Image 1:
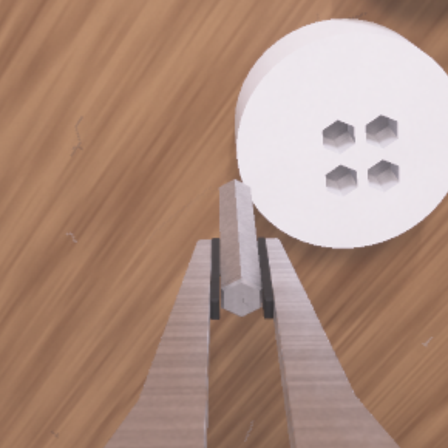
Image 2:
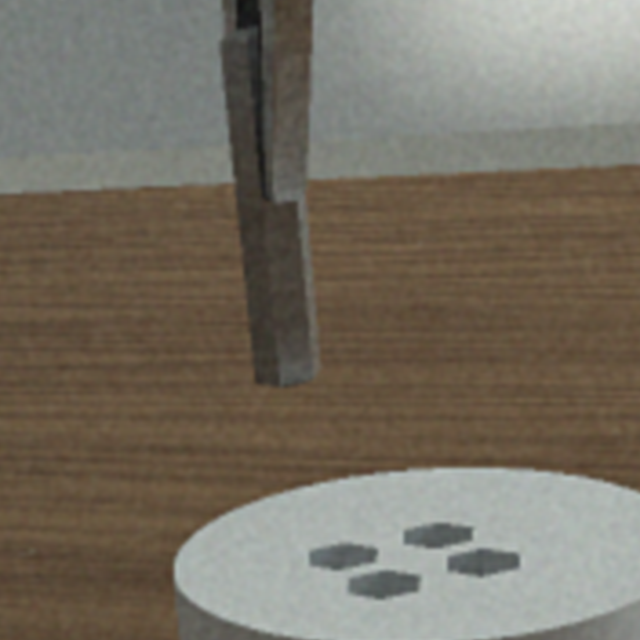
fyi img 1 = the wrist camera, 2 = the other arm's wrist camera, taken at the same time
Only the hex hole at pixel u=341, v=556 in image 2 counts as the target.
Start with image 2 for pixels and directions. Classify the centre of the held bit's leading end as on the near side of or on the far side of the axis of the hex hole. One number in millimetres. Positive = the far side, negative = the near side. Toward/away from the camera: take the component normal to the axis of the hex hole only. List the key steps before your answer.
Image 2: tip at (288, 379), hex hole at (341, 556)
Image 1: tip at (234, 194), hex hole at (341, 181)
Let g be the gap along the axis, d the offset away from image 2's camera, and s the offset to the right in image 2
s ≈ -5.8 mm
In image 2 it looks 24.9 mm out along the axis: 0.94 g + 0.34 d = 24.9
In image 1 it looks -8.0 mm out along the axis: 0.43 g - 0.6 d - 0.67 s = -8.0
Solving: g = 15.3 mm, d = 30.8 mm
=> 30.8
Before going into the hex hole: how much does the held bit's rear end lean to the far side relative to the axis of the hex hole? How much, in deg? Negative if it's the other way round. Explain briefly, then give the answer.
If it were straight, the held bit would be seen about 75° from end-on
It's seen about 74° from end-on
Its rear end leans 75 - 74 = 1° to the near side, so its tip points to the far side
=> -1
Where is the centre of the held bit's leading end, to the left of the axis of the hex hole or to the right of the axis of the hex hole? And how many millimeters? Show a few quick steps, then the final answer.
Tip at (288, 379), hex hole at (341, 556)
Gap along the axis ≈ 15.3 mm
Pushed straight in, it lands at (294, 485)
Its miss has a component of 43.9 px left
Scale that way ≈ 7.52 px/mm
Offset = 43.9 / 7.52 = 5.8 mm
=> 5.8 mm left
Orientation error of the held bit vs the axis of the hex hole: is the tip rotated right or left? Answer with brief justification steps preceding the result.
Tip at (288, 379)
30 mm back along its center line: (266, 159)
If it were straight, that would be at (276, 157)
The difference has a component of 10.0 px left
At about 7.66 px/mm, that's 10.0 / 7.66 = 1.3 mm
Its rear end leans asin(1.3 / 30) = 2° that way, so its tip points right
=> right
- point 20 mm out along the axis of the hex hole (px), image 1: (355, 211)
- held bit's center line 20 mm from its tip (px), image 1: (237, 232)
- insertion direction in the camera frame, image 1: [-0.02, -0.36, 0.93]
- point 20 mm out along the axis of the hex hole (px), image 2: (335, 404)
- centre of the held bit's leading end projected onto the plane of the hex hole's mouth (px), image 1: (233, 172)
